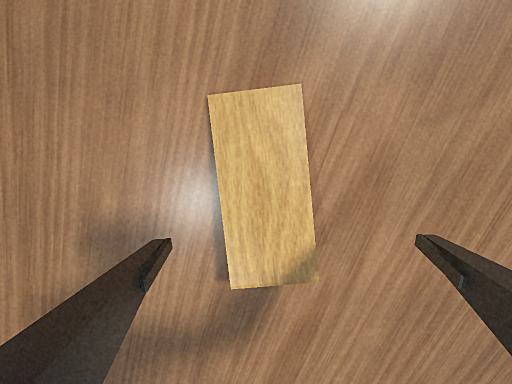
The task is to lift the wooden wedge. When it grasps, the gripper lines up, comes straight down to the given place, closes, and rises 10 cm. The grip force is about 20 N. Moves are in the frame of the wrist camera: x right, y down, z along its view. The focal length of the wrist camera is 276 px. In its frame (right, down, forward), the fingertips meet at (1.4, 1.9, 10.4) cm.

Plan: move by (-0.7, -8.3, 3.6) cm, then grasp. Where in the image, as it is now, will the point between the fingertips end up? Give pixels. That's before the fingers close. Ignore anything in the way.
(268, 65)

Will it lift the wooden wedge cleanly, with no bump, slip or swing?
No.
